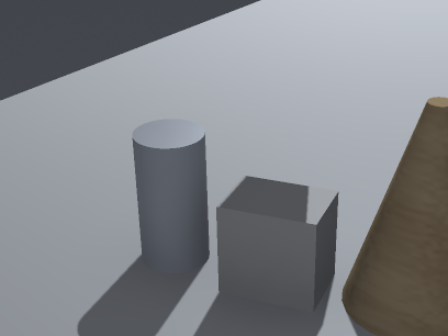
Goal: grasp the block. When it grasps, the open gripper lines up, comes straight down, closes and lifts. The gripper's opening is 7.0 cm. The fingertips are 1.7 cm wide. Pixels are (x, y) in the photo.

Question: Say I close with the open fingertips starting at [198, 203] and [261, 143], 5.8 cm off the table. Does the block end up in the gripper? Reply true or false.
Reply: false
